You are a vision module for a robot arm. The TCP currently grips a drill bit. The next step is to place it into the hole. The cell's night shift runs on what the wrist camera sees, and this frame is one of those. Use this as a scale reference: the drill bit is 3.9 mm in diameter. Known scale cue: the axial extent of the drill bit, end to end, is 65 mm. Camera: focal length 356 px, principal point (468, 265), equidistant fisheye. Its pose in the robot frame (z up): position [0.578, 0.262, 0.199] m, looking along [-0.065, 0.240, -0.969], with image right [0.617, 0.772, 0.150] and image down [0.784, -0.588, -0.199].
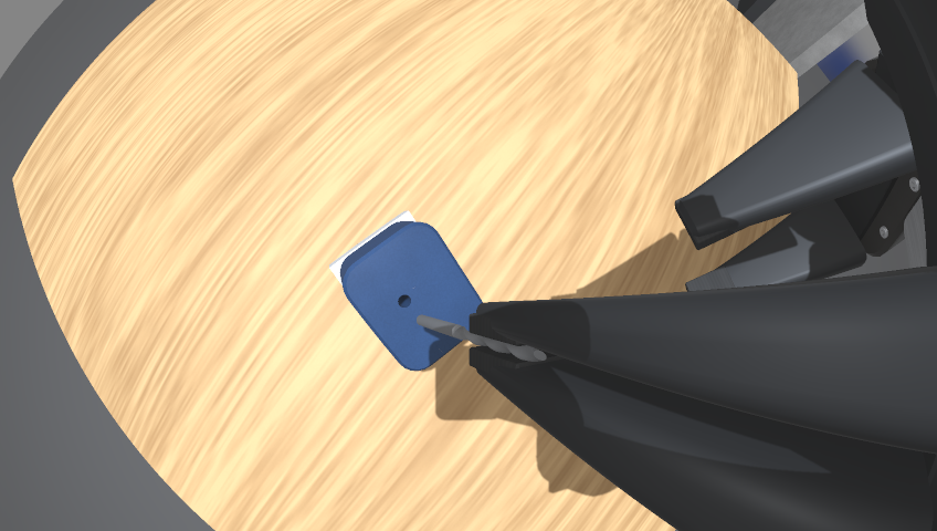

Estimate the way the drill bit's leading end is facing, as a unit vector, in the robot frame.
[-0.34, -0.18, -0.93]
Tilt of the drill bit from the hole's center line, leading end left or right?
left
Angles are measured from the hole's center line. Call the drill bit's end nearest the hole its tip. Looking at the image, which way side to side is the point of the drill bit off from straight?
Left
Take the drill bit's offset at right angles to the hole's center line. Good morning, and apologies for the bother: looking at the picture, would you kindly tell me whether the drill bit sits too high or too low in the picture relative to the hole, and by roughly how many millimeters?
Too low, by 3.1 mm
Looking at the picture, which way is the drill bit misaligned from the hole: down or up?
Down
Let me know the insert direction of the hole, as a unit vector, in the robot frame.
[-0.40, 0.00, -0.92]
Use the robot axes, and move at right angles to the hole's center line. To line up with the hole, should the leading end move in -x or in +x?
-x
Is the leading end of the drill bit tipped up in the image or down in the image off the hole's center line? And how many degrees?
down, 8.4°
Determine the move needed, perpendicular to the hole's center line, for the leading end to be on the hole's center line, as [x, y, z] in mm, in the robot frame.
[-3.4, 0.0, 1.5]
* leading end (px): (421, 320)
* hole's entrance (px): (404, 301)
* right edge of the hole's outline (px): (411, 300)
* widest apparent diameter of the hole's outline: 13 px
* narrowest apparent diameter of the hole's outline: 13 px
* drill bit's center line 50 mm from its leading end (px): (499, 343)
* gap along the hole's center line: 17.7 mm
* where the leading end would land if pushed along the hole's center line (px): (409, 308)
